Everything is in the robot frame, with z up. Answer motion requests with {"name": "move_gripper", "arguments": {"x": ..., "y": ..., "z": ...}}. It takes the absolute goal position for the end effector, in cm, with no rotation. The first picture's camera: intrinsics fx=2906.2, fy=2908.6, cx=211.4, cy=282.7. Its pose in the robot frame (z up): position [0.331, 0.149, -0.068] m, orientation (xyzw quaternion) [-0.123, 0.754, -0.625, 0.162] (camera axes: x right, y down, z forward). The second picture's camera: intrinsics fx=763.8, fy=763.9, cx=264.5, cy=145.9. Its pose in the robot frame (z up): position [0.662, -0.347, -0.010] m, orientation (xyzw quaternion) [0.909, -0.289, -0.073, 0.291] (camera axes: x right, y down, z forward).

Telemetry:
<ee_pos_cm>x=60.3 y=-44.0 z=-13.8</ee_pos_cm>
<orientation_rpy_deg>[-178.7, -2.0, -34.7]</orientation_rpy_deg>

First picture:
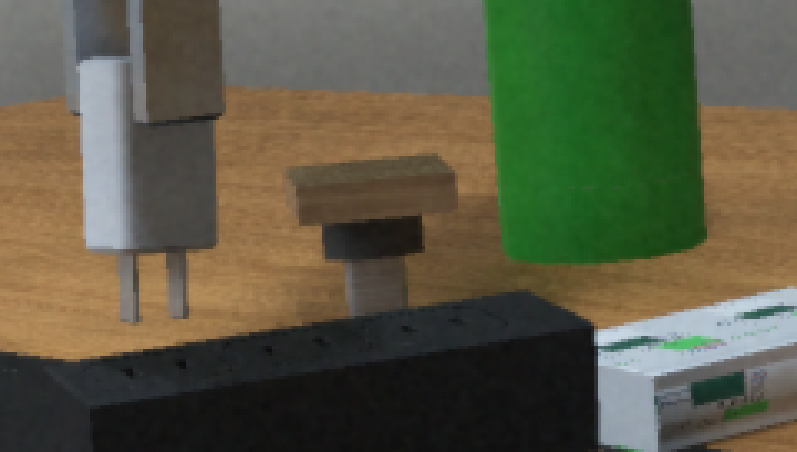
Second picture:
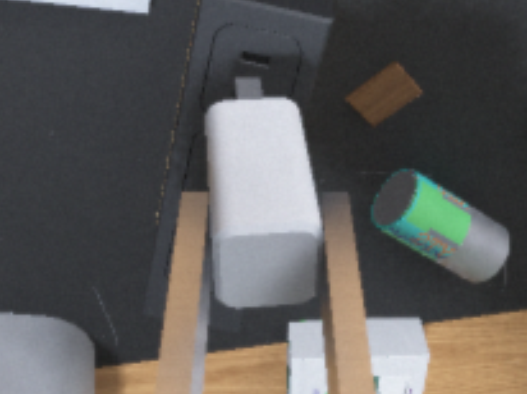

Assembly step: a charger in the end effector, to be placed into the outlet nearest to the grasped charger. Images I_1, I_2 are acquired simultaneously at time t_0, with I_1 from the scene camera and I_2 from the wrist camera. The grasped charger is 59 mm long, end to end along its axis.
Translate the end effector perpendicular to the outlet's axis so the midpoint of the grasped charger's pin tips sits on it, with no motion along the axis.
{"name": "move_gripper", "arguments": {"x": 60.3, "y": -44.0, "z": -13.8}}

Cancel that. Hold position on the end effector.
{"name": "move_gripper", "arguments": {"x": 60.3, "y": -44.0, "z": -13.8}}
